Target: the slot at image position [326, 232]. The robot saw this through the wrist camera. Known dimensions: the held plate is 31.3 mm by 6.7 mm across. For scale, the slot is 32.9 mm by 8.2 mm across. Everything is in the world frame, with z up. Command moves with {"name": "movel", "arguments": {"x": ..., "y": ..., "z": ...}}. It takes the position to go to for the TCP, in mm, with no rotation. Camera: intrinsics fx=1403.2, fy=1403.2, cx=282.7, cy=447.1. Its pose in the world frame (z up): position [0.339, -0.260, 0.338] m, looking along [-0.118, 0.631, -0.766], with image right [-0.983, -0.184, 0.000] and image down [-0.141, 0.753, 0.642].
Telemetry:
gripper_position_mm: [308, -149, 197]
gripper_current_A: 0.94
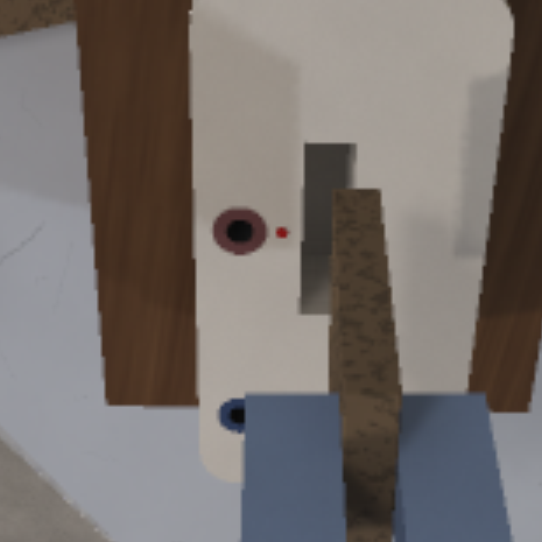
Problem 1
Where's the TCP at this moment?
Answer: [308, -149, 197]
